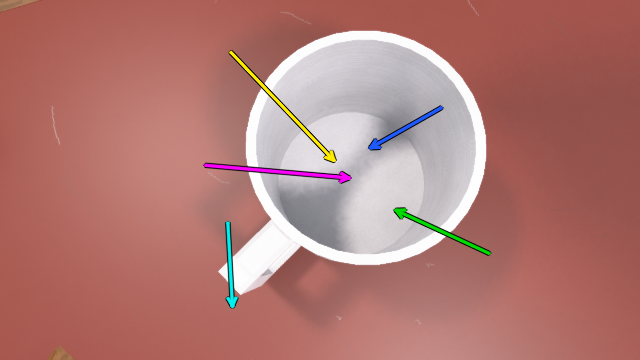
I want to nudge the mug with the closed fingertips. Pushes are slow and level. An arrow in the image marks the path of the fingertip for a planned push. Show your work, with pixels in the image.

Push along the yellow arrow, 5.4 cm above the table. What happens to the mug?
Center of mass: [346, 179]
Path: [230, 52] to [333, 160]
The line of the push goes through the center of mass.
That leaves almost no lever to turn it.
Answer: It slides along with almost no turn.
